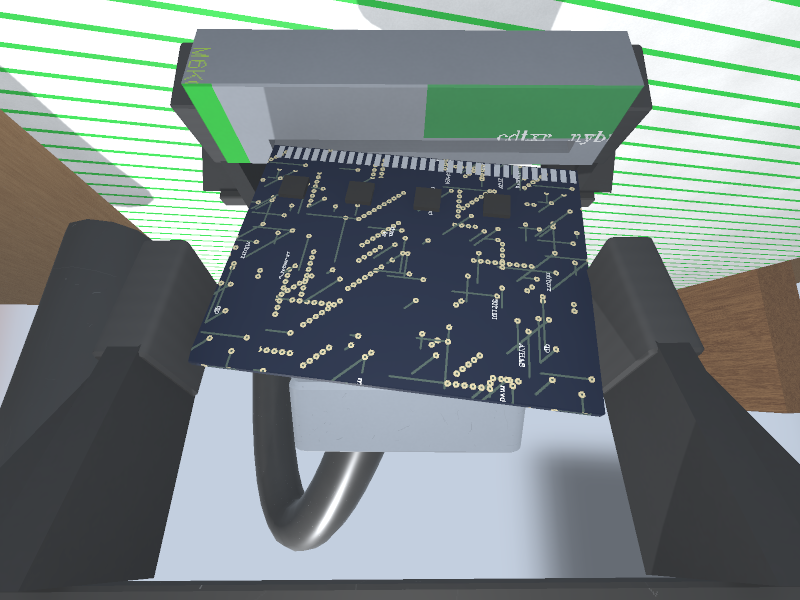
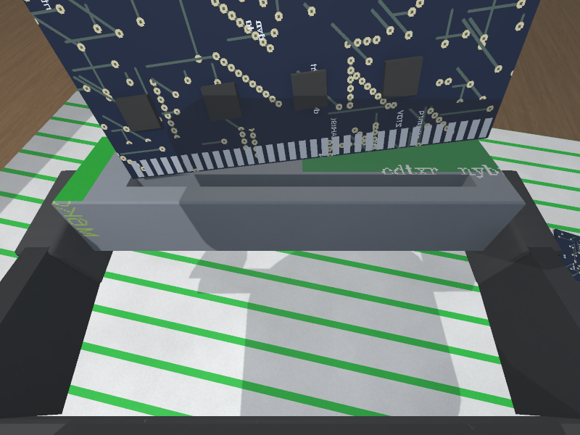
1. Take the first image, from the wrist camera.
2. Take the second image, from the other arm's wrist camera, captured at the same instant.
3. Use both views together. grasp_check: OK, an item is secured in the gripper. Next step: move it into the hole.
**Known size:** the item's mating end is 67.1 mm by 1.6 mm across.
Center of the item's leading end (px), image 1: (421, 159)
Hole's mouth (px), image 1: (421, 146)
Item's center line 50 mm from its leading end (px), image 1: (389, 376)
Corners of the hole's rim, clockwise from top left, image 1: (268, 139), (575, 140), (568, 152), (273, 151)
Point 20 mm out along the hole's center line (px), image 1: (423, 220)
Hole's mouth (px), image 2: (301, 180)
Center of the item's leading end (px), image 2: (301, 158)
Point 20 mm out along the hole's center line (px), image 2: (305, 78)
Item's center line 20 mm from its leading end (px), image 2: (287, 36)
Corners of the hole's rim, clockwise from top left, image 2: (132, 174), (469, 174), (477, 186), (125, 186)
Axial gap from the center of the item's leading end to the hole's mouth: 0.005 m
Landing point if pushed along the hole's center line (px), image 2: (300, 176)
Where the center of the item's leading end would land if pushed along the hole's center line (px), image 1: (421, 143)
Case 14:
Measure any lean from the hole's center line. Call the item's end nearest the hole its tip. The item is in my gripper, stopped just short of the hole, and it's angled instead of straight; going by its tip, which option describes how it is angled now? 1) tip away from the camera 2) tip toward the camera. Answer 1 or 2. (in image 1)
1
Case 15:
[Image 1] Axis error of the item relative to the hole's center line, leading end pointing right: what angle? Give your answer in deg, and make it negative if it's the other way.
7
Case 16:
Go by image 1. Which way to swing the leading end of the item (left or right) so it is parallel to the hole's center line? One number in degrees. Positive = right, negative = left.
-7
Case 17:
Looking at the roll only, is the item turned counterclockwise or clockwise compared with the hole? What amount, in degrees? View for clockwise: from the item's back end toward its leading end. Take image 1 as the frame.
Counterclockwise, 1 degree
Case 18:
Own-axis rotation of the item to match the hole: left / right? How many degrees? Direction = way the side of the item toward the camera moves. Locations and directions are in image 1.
Right, 1 degree
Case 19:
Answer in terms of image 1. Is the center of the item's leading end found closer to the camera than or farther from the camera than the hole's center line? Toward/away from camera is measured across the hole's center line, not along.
Closer
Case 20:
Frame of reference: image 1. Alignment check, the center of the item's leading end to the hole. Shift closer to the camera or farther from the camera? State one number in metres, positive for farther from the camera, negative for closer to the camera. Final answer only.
0.001
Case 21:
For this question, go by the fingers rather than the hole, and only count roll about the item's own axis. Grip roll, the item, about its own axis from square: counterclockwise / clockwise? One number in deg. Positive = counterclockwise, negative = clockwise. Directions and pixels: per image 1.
0
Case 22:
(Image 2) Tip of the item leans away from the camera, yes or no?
No
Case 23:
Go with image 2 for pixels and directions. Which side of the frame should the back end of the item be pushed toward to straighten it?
Right
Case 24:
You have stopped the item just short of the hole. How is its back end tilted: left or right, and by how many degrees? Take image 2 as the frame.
Left, 8°
